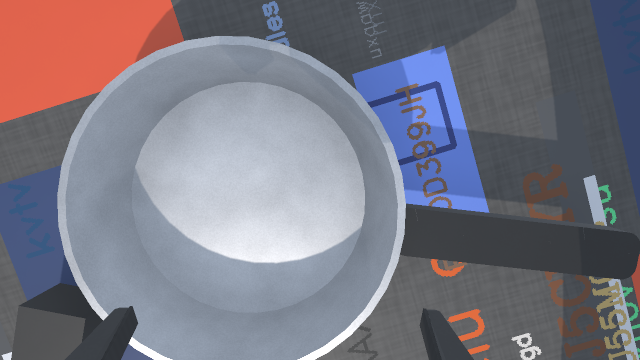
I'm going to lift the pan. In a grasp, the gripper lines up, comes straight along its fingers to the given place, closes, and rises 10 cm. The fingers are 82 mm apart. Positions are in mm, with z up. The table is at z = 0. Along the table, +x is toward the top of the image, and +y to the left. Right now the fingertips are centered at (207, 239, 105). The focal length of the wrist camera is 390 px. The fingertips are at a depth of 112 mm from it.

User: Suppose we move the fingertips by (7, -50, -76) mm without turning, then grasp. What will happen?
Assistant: A finger hits the pan on the way in.

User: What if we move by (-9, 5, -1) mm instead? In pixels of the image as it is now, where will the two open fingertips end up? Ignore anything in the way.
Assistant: (119, 343) and (401, 344)

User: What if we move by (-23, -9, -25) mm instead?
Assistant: (195, 345) and (425, 347)

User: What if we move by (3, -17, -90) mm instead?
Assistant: (249, 231) and (408, 233)
